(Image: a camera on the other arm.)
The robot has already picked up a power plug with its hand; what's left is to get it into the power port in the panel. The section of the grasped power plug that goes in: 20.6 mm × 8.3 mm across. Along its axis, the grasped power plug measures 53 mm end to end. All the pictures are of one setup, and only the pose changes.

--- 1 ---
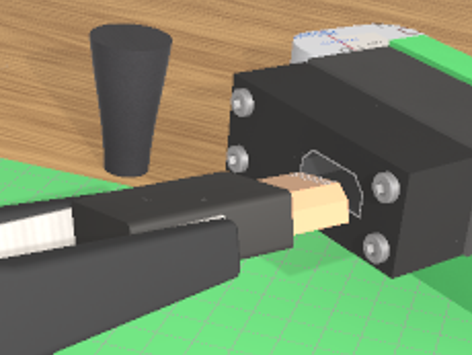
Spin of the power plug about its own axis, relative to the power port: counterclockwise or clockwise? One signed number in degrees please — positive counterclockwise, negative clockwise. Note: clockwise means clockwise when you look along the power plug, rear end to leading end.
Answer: 15
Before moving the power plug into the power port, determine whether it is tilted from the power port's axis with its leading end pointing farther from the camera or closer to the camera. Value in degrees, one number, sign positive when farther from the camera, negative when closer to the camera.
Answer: -3
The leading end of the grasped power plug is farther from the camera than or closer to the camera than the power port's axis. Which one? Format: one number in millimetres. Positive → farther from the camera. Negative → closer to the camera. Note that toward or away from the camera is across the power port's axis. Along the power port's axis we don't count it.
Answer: -6.2
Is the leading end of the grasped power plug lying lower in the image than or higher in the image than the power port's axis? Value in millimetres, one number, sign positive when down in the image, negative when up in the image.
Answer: 2.7
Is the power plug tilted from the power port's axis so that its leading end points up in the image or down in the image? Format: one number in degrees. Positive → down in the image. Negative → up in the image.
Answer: 2
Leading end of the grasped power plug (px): (320, 195)

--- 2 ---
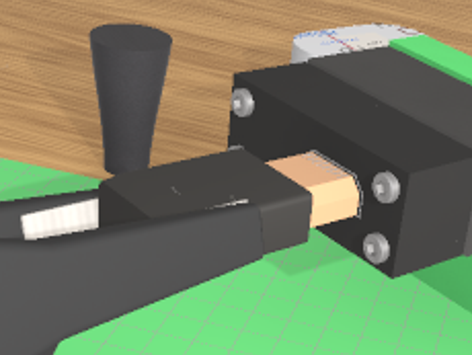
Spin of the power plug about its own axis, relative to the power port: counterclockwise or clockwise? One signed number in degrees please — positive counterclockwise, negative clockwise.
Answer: 0
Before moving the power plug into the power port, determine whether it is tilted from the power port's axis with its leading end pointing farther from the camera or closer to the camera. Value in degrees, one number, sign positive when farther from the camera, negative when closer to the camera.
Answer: 0
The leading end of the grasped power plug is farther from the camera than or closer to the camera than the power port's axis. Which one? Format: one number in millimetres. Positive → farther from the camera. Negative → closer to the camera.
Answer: 0.1
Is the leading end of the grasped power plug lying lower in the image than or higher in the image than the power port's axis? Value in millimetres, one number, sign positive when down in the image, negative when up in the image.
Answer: -0.1
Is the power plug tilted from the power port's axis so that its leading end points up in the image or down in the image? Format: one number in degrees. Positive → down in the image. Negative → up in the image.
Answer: 0
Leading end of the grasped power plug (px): (330, 180)

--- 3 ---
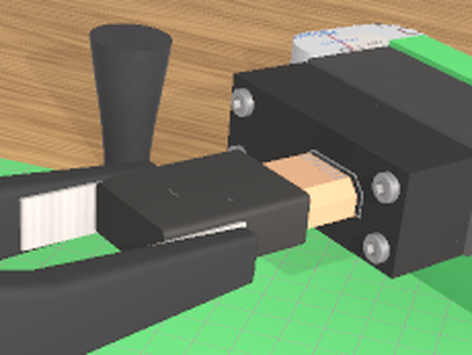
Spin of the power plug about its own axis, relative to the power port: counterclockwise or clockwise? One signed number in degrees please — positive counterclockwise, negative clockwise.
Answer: 0
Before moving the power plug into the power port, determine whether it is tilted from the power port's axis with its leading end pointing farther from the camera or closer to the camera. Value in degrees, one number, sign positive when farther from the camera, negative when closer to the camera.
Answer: 0
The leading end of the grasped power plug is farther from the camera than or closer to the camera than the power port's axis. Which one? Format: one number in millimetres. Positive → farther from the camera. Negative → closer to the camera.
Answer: 0.0
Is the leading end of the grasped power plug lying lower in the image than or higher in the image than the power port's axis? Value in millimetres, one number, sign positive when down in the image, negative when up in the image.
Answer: 0.0
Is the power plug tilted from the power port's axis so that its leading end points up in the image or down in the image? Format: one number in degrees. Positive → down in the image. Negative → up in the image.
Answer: 0
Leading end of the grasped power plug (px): (327, 181)

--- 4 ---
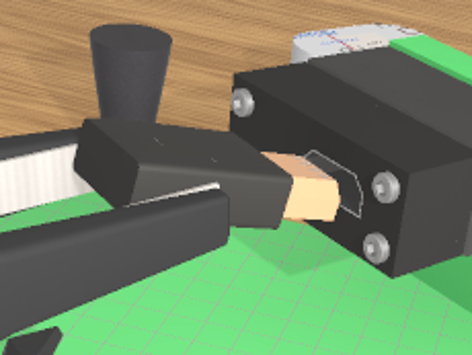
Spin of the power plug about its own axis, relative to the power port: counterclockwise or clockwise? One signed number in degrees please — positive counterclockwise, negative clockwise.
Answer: 0
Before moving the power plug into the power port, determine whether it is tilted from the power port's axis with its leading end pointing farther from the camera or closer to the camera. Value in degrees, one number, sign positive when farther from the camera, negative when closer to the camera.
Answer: 2
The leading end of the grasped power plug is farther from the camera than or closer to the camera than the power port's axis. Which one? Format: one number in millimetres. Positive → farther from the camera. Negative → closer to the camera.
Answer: 0.1
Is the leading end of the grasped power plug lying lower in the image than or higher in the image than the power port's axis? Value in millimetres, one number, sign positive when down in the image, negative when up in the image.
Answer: 0.1
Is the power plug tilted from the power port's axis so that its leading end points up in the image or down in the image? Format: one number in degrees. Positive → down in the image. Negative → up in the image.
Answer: 15
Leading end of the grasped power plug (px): (314, 185)

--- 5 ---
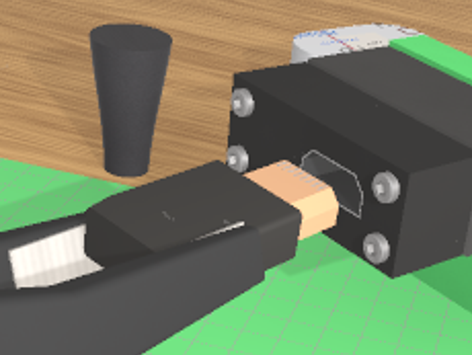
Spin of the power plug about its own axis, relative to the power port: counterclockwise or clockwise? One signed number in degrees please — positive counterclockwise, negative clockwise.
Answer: -5
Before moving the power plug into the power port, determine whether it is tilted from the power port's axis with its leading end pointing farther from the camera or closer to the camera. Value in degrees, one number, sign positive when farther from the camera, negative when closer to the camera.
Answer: 7
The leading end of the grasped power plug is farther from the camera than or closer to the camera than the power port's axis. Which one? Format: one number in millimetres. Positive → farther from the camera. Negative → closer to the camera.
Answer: 2.4
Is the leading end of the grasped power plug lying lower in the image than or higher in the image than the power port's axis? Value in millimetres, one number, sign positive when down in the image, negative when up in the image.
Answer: 0.5
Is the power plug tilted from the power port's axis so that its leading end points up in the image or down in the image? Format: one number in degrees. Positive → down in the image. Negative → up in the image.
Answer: -5
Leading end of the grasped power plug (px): (305, 188)

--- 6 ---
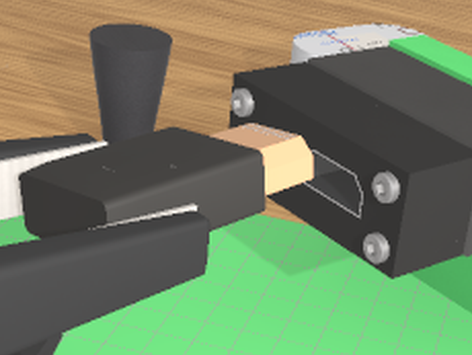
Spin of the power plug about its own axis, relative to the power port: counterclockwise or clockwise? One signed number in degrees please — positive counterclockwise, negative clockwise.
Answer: 10
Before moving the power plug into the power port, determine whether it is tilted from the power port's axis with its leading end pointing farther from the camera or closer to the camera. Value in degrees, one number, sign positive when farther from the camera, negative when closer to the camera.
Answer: 6
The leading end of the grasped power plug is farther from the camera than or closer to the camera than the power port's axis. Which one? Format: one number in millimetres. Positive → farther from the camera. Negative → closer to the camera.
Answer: -15.3
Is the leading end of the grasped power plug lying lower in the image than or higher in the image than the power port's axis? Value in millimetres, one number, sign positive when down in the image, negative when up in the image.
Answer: -9.4
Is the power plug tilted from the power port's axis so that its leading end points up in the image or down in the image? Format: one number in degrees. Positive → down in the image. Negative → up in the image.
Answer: -4
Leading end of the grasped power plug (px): (277, 148)

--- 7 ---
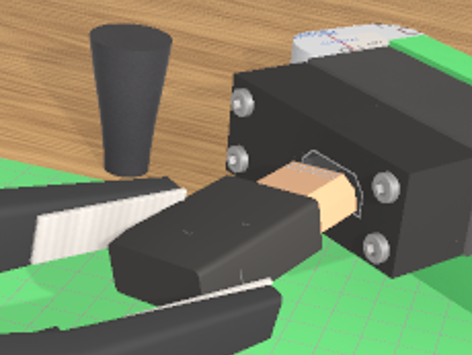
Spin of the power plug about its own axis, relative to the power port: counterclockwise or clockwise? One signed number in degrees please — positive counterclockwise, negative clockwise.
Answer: 8
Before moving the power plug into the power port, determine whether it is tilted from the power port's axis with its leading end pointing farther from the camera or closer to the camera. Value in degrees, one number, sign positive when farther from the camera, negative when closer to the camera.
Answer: 7
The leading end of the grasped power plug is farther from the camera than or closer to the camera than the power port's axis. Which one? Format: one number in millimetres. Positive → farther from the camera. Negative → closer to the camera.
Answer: 0.1
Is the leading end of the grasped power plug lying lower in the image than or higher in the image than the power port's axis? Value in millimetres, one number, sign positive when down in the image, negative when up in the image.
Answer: 0.1
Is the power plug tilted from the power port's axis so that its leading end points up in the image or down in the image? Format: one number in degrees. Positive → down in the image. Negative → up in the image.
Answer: -12
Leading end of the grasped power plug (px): (319, 183)

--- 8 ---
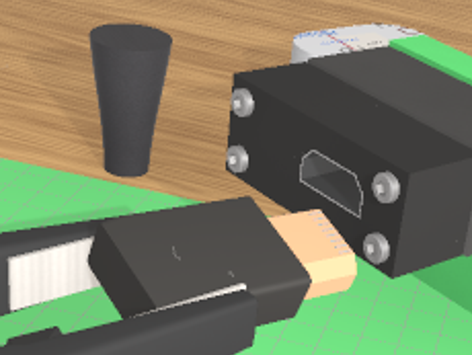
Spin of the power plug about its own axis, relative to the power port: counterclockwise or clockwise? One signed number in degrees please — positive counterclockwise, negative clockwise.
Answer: -18
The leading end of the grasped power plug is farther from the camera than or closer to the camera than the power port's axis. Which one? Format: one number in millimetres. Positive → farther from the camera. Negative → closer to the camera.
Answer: -4.8
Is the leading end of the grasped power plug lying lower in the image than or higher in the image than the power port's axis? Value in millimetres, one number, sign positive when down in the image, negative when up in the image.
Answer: 14.0
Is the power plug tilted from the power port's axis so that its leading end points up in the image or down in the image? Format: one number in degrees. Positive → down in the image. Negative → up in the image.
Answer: 4
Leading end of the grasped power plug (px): (331, 244)
